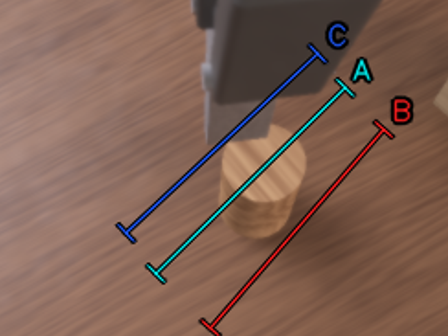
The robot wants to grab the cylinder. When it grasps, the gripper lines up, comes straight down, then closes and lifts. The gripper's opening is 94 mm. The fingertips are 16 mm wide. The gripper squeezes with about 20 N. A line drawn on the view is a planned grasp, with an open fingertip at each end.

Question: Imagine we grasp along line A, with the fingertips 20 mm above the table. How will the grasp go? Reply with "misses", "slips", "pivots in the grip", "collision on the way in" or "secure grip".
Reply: secure grip
